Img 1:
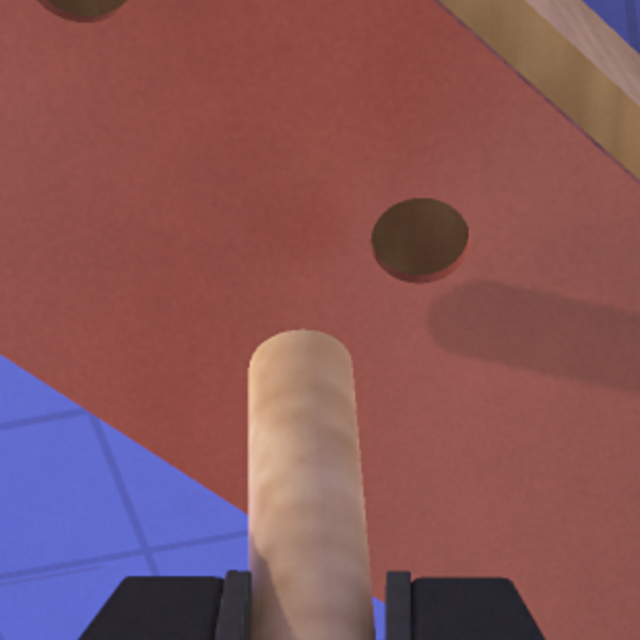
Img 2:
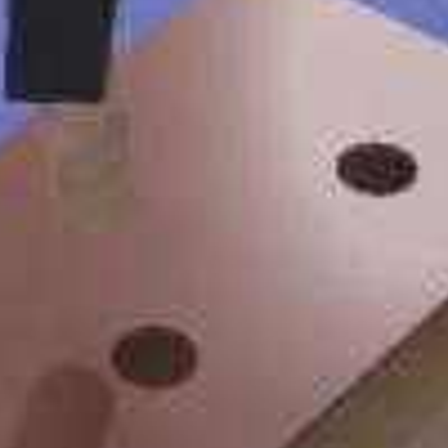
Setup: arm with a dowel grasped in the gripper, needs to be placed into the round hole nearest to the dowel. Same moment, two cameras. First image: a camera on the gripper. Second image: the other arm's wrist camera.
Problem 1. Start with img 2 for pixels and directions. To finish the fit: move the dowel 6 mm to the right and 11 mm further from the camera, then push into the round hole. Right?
Not yet. That move goes the wrong way. Tilt the dowel's tail end 7° to the right and 3° further from the camera, pivoting on its tip. Move the dowel 6 mm to the right and 11 mm nearer to the camera. Then guide it straight in.
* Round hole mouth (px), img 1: [420, 241]
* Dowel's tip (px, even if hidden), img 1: [300, 361]
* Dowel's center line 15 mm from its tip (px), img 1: [306, 487]
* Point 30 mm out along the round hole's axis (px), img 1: [438, 440]
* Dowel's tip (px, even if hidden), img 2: [99, 206]
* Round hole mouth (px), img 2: [154, 357]
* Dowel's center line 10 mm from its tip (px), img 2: [86, 140]
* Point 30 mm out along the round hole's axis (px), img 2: [153, 145]
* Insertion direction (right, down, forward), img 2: [0.05, 0.79, 0.61]
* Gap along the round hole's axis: 12 mm
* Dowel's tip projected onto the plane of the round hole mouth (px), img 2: [101, 285]
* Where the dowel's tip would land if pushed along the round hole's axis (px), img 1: [304, 290]
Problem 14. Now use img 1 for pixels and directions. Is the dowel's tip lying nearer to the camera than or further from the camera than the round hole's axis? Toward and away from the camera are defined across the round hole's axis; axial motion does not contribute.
Further
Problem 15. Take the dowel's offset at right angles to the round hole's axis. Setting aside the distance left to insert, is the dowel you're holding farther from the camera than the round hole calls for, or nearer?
Farther
